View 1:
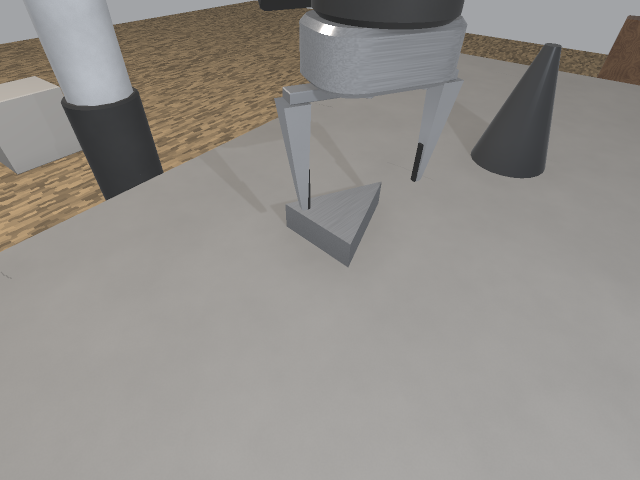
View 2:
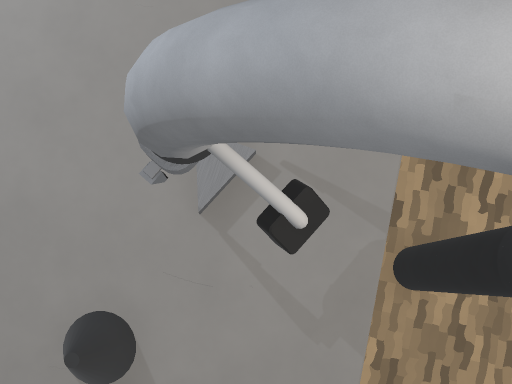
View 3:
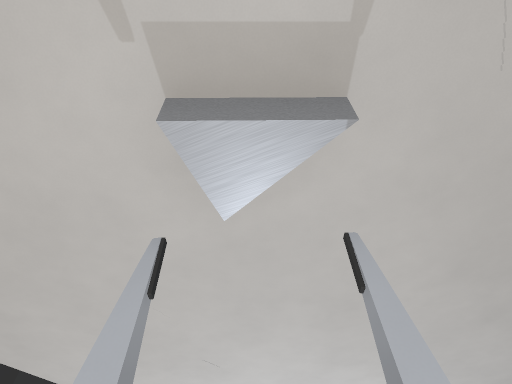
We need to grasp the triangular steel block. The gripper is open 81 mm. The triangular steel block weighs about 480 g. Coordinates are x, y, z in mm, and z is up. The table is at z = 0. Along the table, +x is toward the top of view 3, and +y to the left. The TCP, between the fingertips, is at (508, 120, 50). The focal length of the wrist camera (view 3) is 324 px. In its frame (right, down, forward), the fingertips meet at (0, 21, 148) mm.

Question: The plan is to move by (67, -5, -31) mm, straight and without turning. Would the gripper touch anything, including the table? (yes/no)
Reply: no

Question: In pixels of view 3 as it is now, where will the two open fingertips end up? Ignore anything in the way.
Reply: (163, 67) and (369, 62)

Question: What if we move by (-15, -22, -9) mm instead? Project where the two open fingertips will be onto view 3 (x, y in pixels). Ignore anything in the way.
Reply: (219, 245) and (378, 240)

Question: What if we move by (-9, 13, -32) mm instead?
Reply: (156, 205) and (303, 201)

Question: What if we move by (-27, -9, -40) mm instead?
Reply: (201, 218) and (335, 214)

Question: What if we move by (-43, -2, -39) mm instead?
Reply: (192, 237) and (320, 233)

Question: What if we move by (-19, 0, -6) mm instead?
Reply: (175, 255) and (334, 250)

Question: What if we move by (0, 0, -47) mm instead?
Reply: (181, 176) and (324, 172)

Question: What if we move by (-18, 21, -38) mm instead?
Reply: (147, 210) and (286, 206)

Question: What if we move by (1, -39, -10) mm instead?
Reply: (250, 222) and (419, 217)
